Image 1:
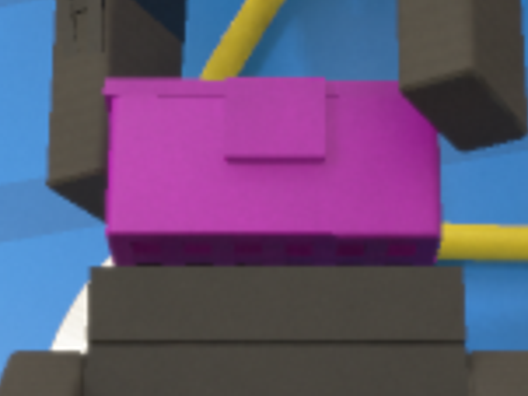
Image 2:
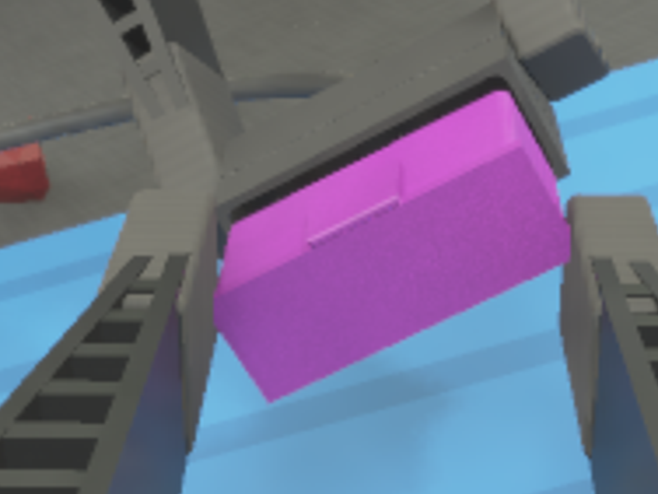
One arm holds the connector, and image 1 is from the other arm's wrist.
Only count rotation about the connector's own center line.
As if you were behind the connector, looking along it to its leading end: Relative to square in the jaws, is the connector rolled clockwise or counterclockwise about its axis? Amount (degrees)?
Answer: counterclockwise, 29°
